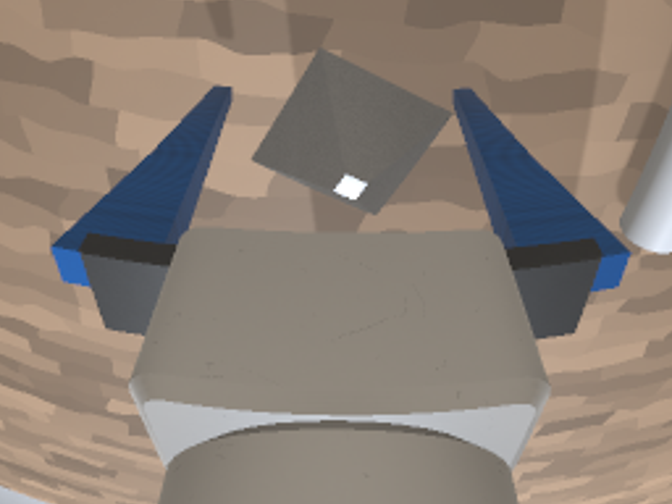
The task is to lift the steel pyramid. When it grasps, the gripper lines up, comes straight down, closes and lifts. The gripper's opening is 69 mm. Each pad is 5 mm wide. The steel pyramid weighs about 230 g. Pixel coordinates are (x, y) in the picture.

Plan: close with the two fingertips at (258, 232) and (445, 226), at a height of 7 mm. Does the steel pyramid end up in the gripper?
No
